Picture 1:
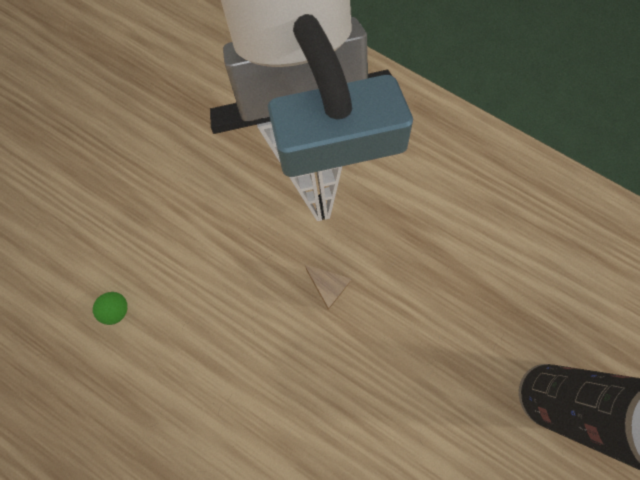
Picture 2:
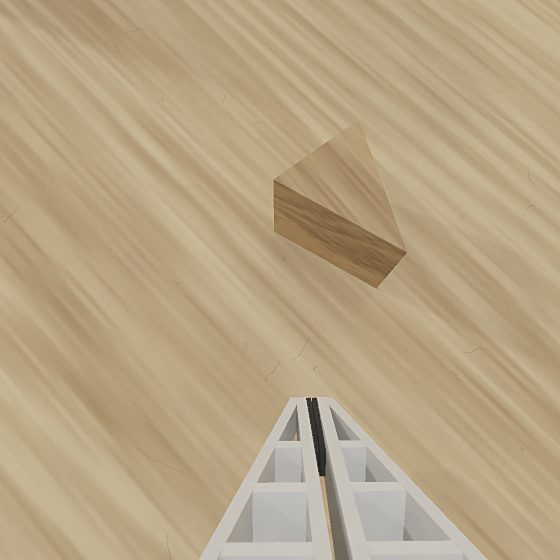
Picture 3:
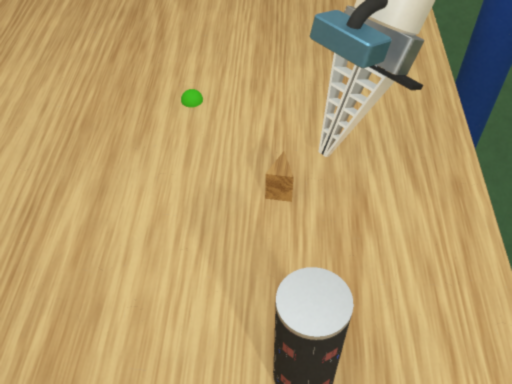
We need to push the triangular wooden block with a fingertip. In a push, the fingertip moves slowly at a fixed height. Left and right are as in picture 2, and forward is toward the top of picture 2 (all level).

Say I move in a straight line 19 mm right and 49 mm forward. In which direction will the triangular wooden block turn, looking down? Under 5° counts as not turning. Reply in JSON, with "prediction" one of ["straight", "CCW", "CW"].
{"prediction": "CCW"}

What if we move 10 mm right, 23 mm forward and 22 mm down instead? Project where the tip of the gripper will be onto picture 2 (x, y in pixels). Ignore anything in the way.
(337, 334)

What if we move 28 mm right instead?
(413, 408)
